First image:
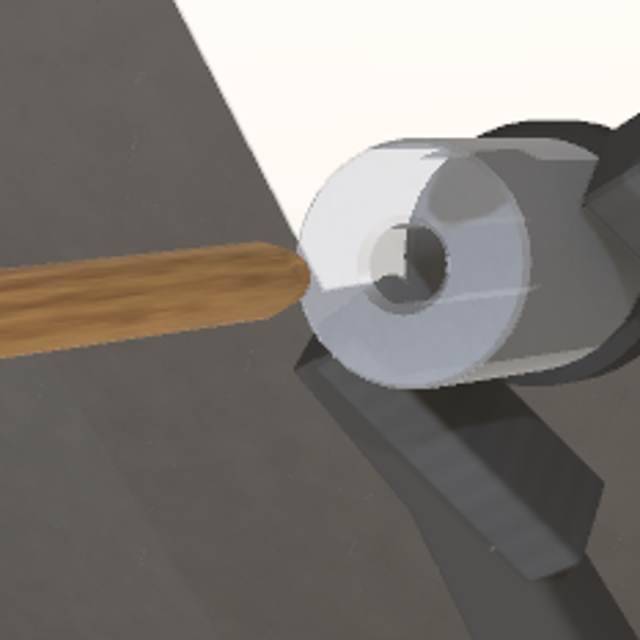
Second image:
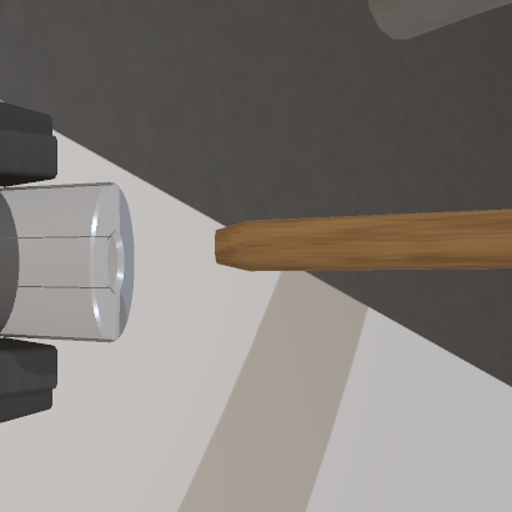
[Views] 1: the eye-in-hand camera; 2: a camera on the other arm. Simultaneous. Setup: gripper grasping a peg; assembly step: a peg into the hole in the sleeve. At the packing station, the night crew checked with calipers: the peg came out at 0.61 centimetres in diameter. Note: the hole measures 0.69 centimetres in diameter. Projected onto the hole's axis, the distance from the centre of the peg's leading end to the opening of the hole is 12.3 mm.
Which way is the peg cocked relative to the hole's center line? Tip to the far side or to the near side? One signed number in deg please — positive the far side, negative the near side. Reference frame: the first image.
0
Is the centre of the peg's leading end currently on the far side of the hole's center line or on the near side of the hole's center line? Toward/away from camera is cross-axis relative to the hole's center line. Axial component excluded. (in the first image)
Far side
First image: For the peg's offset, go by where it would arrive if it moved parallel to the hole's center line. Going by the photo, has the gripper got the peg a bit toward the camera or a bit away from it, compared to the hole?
A bit away from the camera, 2.0 mm.
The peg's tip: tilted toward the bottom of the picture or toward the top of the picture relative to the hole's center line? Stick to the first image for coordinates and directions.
Up
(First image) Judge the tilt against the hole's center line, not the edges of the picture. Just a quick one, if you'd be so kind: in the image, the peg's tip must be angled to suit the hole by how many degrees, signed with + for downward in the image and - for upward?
+2°
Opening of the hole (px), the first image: (402, 265)
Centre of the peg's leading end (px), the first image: (287, 276)
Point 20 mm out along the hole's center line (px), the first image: (246, 278)
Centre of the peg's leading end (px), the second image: (217, 246)
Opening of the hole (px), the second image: (116, 262)
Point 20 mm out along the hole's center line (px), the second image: (286, 262)
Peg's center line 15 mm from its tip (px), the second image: (357, 242)
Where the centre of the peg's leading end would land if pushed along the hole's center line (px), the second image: (117, 247)
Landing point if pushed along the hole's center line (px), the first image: (379, 268)
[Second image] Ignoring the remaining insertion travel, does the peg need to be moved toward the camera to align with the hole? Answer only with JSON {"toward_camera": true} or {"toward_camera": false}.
{"toward_camera": true}
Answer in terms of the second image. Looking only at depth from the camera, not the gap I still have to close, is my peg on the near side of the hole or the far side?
It's on the far side.
